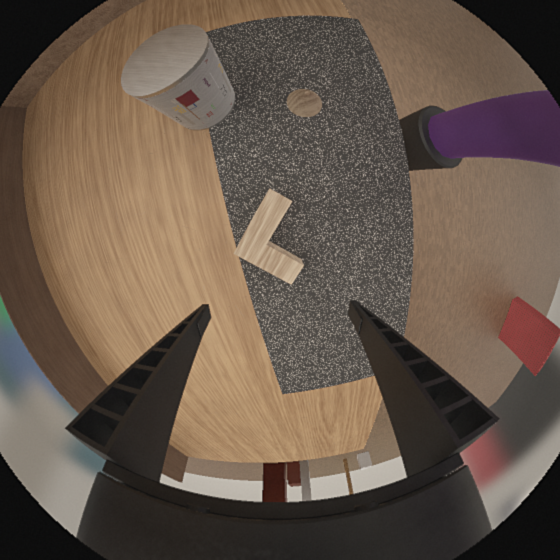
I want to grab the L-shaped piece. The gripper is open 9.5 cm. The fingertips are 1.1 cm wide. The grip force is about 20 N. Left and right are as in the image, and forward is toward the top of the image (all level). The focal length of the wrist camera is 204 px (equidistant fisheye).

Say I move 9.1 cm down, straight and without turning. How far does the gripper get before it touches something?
All the way
